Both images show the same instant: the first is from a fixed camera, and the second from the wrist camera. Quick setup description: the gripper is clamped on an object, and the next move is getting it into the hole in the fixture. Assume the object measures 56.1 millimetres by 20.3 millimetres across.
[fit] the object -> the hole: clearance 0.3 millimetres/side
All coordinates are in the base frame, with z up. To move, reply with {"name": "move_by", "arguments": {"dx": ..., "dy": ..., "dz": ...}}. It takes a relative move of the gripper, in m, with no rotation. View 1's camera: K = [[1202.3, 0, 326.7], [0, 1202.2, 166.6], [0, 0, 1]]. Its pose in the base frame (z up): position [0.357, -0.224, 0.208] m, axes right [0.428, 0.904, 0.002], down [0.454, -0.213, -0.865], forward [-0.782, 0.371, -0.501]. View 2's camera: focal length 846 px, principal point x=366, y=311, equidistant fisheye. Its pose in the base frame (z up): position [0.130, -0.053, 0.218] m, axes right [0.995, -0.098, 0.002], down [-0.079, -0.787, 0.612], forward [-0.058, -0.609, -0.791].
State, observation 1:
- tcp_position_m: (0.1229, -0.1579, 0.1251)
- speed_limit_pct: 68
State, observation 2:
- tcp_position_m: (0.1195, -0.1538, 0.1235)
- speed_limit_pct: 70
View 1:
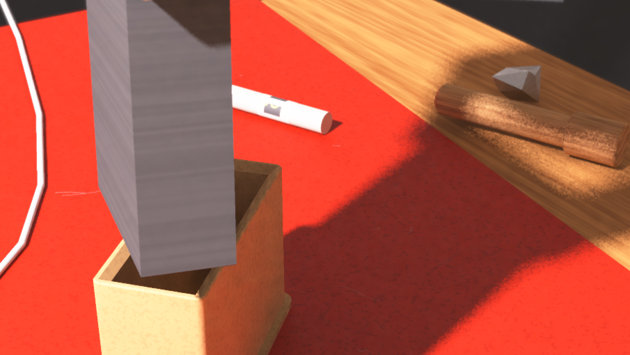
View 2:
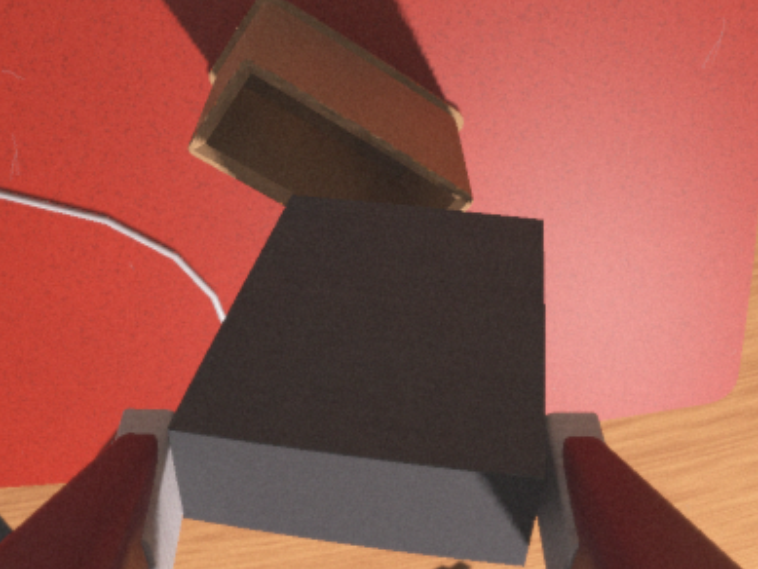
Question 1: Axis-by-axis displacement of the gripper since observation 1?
(-0.0034, 0.0041, -0.0016)
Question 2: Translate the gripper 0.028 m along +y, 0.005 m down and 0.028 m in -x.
{"name": "move_by", "arguments": {"dx": -0.0280, "dy": 0.0280, "dz": -0.0050}}
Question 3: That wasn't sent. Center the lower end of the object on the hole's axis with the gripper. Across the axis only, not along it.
{"name": "move_by", "arguments": {"dx": -0.0173, "dy": 0.0134, "dz": 0.0000}}
